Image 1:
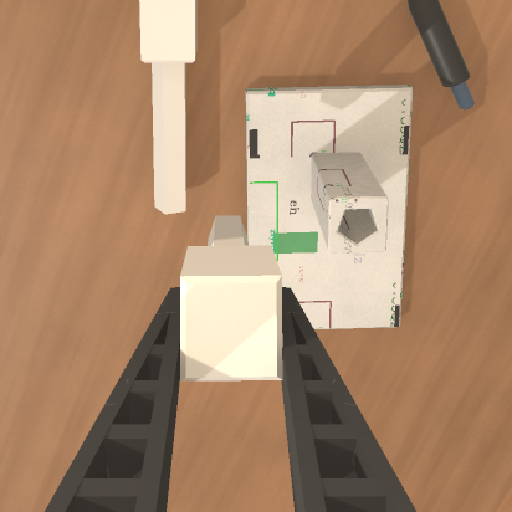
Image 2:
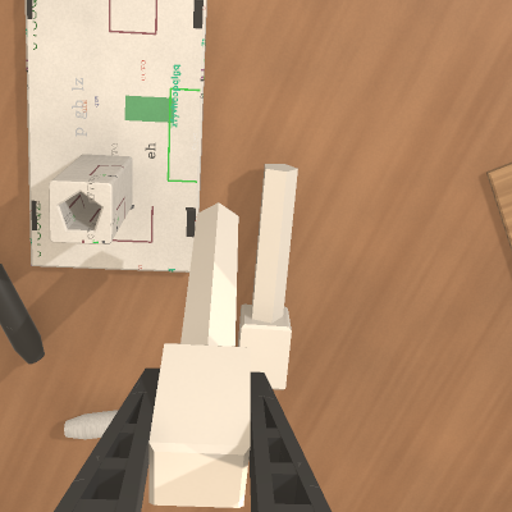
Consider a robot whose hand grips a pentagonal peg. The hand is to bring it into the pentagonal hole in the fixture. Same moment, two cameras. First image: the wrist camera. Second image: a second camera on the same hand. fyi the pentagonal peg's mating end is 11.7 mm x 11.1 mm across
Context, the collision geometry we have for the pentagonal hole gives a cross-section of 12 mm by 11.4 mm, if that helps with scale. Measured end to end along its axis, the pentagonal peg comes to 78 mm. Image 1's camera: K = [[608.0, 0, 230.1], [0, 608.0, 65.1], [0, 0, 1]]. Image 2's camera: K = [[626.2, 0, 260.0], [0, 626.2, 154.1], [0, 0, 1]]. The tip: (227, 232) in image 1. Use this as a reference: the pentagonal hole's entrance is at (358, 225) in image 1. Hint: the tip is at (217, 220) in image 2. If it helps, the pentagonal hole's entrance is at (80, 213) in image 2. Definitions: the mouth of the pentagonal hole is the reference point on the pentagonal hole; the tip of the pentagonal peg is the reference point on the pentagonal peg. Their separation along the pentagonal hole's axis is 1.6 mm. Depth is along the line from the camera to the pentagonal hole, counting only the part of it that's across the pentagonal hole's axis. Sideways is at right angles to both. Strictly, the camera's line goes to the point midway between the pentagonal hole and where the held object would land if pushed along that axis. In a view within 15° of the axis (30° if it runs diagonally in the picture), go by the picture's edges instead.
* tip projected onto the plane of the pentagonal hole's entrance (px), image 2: (217, 218)
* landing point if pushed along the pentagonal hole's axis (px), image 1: (227, 229)
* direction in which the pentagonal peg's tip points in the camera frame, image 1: [-0.01, 0.07, 1.00]
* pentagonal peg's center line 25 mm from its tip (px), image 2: (213, 279)
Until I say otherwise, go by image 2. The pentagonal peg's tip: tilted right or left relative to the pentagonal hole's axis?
left
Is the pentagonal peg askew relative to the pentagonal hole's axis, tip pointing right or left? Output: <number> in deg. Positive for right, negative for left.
-6.5
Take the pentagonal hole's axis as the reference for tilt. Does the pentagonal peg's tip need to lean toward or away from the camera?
It needs to lean away from the camera.
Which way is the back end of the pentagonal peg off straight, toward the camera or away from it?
Away from the camera, by 16.0°.
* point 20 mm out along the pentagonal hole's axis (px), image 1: (375, 262)
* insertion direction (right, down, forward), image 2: [-0.03, -0.21, 0.98]
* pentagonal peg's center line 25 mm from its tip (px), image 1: (228, 253)
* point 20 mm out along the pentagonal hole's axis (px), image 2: (60, 237)
